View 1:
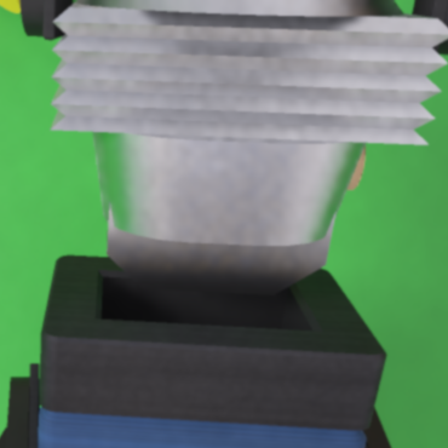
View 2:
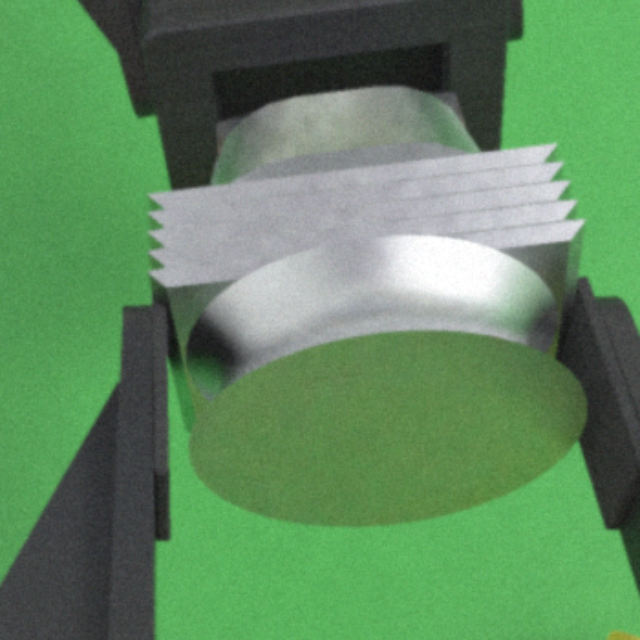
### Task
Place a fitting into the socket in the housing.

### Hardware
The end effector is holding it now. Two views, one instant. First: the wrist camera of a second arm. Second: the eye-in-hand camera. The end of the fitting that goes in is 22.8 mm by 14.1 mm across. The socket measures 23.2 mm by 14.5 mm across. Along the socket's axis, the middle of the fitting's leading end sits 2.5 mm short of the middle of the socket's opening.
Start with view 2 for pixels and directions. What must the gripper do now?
It's lined up and straight, so guide it straight in.
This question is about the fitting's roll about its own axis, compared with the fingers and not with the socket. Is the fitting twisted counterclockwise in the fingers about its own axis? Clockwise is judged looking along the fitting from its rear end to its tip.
Yes
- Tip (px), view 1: (203, 277)
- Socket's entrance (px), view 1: (201, 298)
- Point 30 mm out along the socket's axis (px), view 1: (235, 19)
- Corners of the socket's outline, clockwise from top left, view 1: (103, 271), (289, 281), (315, 328), (101, 317)
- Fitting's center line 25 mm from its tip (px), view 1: (231, 45)
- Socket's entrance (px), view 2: (331, 119)
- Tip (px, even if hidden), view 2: (333, 134)
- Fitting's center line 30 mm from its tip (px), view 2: (372, 358)
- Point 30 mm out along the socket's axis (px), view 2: (367, 336)
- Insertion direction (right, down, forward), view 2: [-0.03, -0.72, 0.69]
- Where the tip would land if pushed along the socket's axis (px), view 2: (330, 119)
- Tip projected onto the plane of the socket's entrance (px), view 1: (201, 298)
